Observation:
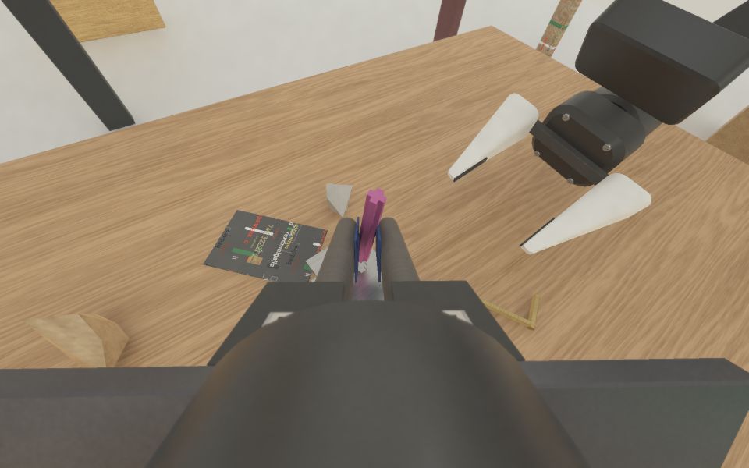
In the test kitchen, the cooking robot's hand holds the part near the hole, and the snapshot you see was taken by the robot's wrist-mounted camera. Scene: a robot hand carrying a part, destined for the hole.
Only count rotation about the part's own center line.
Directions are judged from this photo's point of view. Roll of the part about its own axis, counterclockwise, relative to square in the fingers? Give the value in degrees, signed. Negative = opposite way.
-27
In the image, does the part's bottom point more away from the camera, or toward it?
Away
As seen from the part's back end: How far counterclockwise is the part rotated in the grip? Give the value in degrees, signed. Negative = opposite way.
-27
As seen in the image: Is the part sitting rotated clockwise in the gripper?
Yes
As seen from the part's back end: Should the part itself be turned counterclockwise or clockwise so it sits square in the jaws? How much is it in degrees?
Counterclockwise, 27 degrees
